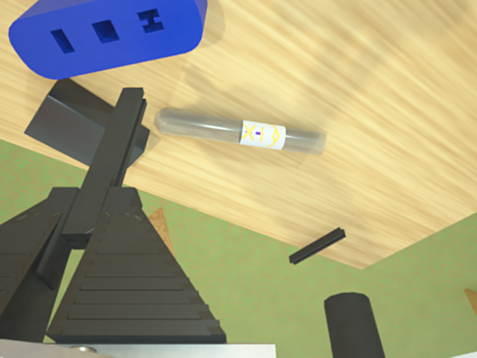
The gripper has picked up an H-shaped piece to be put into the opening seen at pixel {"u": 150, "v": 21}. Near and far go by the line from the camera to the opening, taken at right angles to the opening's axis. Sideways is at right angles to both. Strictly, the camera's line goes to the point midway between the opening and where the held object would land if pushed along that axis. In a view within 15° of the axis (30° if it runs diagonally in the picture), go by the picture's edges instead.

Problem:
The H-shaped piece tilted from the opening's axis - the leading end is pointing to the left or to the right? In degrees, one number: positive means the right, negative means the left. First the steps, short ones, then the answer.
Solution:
Leading end at (135, 96)
50 mm back along its center line: (103, 182)
If it were straight, that would be at (102, 183)
The difference has a component of 1.4 px to the right
At about 3.31 px/mm, that's 1.4 / 3.31 = 0.4 mm
Its back end leans asin(0.4 / 50) = 0° that way
Final answer: 0
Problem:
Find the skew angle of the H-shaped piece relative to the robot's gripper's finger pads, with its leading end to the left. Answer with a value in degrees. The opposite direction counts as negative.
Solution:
+1
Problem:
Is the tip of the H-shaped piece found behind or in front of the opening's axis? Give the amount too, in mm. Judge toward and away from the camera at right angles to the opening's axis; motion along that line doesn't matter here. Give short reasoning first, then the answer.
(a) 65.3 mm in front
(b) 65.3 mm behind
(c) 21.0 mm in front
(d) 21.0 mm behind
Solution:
Leading end at (135, 96), opening at (150, 21)
Gap along the axis ≈ 25.5 mm
Pushed straight in, it lands at (146, 66)
Its miss has a component of 41.3 px away from the viewer
Scale that way ≈ 1.97 px/mm
Offset = 41.3 / 1.97 = 21.0 mm
Final answer: d
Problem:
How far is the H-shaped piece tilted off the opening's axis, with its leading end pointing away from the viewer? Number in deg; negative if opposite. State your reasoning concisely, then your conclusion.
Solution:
Leading end at (135, 96)
50 mm back along its center line: (103, 182)
If it were straight, that would be at (102, 183)
The difference has a component of 0.9 px toward the viewer
At about 1.92 px/mm, that's 0.9 / 1.92 = 0.5 mm
Its back end leans asin(0.5 / 50) = 1° that way, so its leading end points away from the viewer
Final answer: +1
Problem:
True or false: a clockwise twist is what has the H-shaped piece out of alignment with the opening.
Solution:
True
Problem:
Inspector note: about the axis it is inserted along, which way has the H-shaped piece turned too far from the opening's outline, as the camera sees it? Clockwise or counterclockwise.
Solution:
clockwise
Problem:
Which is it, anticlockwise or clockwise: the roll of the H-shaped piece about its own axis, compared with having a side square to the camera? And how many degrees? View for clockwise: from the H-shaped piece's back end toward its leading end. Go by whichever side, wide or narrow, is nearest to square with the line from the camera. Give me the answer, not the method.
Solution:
Anticlockwise, 29°
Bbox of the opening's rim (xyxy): [136, 9, 164, 33]
